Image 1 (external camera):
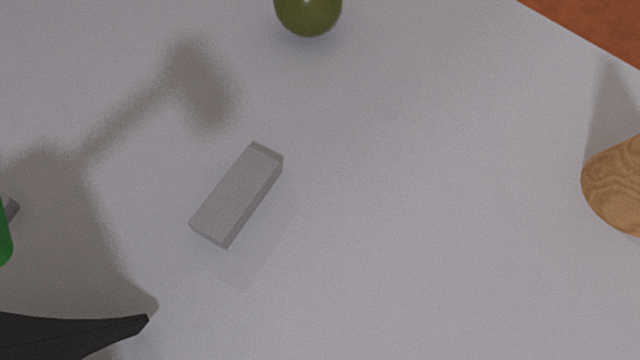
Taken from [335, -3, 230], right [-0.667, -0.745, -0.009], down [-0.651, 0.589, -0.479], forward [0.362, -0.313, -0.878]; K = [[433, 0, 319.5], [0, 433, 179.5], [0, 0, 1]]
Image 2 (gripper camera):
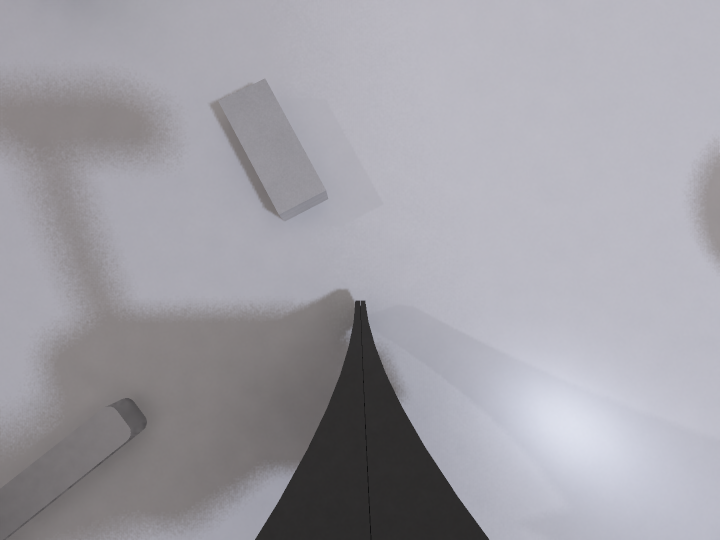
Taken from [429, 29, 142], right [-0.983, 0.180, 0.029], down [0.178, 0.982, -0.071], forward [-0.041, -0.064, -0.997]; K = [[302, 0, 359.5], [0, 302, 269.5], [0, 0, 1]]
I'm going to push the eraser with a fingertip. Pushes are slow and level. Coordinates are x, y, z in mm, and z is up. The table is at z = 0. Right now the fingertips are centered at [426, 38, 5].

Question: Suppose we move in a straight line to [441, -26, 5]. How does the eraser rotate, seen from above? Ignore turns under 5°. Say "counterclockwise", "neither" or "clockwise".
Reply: counterclockwise

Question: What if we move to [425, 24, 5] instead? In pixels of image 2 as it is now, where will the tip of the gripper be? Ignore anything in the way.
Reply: [357, 278]
